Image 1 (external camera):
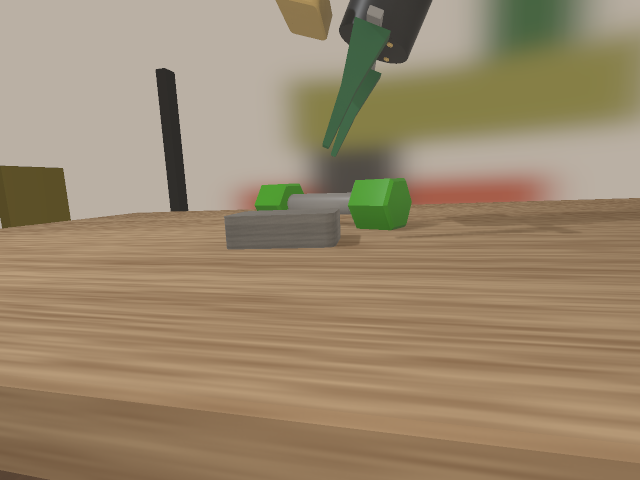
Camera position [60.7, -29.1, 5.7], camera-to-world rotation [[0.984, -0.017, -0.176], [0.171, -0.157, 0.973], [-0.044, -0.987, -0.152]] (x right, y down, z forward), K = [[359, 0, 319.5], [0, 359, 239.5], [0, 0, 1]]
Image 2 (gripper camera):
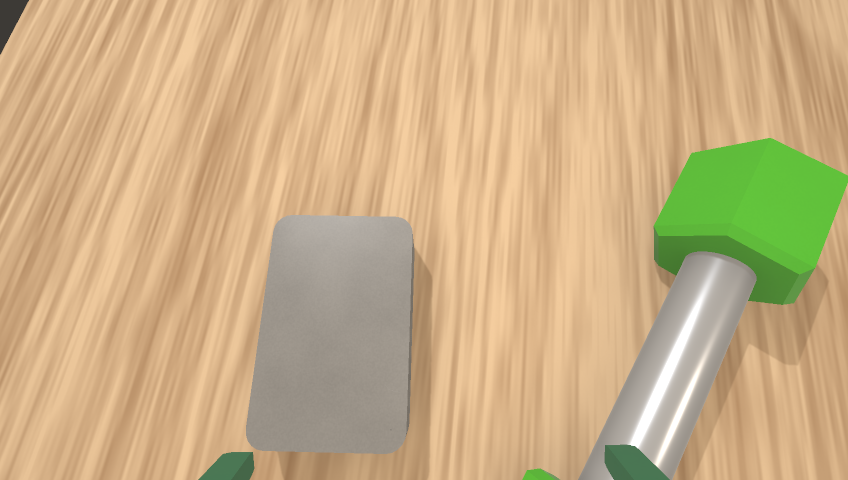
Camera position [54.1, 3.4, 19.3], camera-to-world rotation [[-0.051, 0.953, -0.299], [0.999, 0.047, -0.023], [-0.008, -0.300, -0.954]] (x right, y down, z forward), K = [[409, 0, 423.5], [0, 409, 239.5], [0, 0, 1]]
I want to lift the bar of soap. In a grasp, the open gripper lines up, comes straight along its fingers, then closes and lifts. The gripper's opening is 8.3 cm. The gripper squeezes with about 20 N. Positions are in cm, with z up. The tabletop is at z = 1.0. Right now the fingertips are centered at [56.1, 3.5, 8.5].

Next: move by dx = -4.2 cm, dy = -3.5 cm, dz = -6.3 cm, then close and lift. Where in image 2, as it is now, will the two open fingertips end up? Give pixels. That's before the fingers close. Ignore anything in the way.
[249, 310] and [448, 306]

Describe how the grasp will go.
It's held firmly, and lifts cleanly.
